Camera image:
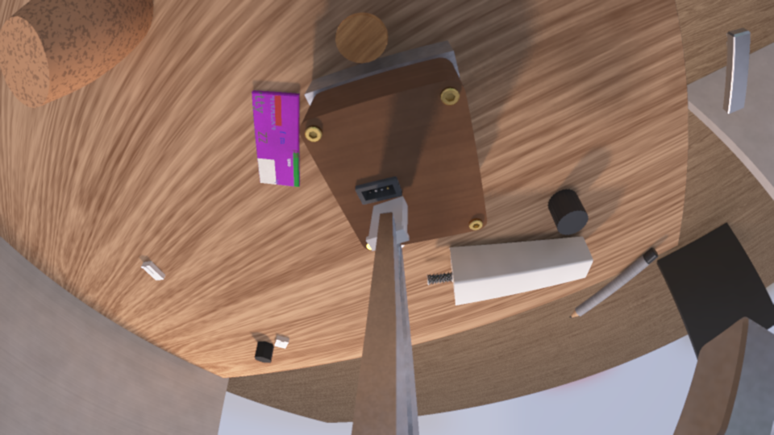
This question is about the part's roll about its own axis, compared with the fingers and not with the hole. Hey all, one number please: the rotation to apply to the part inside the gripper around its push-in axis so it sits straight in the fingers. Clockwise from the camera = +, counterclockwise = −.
13.3°
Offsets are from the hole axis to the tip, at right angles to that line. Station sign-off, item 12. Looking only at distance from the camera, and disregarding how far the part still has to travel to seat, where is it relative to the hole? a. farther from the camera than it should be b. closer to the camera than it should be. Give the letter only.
a
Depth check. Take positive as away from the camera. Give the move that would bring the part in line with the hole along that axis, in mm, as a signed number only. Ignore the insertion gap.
-5.3
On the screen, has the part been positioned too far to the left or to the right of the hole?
It has been positioned too far to the right.
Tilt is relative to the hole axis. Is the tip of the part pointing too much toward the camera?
No
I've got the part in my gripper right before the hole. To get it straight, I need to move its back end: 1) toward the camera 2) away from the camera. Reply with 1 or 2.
2
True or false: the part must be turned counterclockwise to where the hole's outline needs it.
False
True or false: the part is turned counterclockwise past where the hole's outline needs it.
True
